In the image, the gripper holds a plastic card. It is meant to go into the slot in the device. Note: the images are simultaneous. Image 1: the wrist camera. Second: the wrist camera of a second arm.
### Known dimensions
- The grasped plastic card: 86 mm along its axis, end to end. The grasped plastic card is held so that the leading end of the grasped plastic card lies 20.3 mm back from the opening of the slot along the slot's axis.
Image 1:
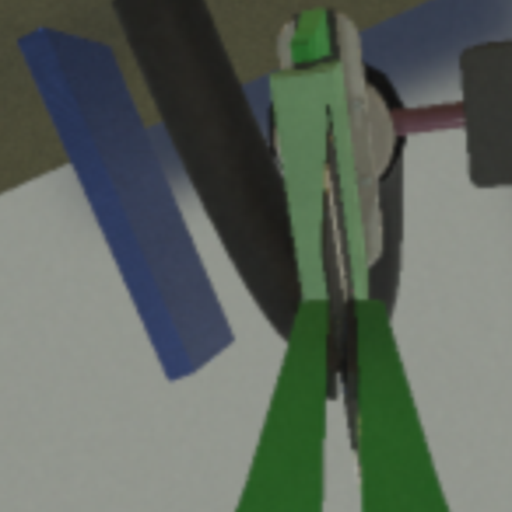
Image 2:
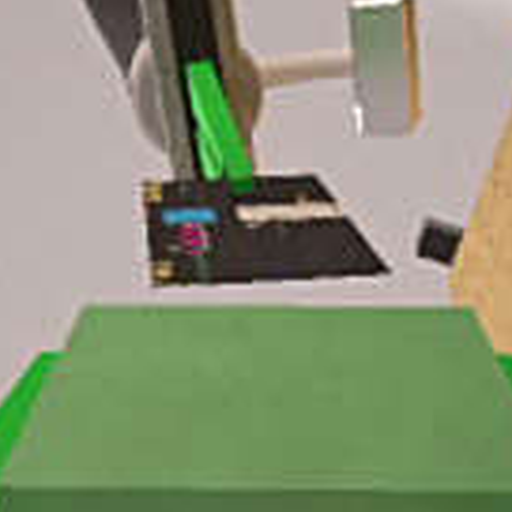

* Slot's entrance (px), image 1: (340, 196)
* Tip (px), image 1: (342, 216)
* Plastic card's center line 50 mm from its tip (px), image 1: (342, 296)
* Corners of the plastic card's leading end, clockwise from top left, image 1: (328, 125), (331, 125), (355, 297), (352, 297)
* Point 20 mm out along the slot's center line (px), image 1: (338, 209)
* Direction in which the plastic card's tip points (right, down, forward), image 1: [0.01, -0.48, 0.88]
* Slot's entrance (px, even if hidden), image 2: (282, 321)
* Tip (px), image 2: (273, 280)
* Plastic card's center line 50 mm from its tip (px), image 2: (244, 213)
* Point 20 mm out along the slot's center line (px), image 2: (282, 284)
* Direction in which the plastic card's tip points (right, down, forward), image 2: [0.14, 0.44, -0.89]
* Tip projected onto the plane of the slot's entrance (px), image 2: (272, 317)
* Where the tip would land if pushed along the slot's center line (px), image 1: (343, 202)

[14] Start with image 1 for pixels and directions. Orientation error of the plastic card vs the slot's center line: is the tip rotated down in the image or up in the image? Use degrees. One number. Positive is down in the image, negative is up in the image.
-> -9.4

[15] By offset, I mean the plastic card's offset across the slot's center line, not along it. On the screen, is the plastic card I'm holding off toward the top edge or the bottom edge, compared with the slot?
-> bottom

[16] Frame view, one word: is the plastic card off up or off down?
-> down

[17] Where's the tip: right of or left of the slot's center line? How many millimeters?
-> Right, 1.1 mm

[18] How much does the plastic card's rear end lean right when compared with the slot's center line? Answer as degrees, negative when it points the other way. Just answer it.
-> +0.9

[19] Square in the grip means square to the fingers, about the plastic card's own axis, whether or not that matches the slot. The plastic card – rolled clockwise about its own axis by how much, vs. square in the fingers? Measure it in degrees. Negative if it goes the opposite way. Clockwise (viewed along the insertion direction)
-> -7.4
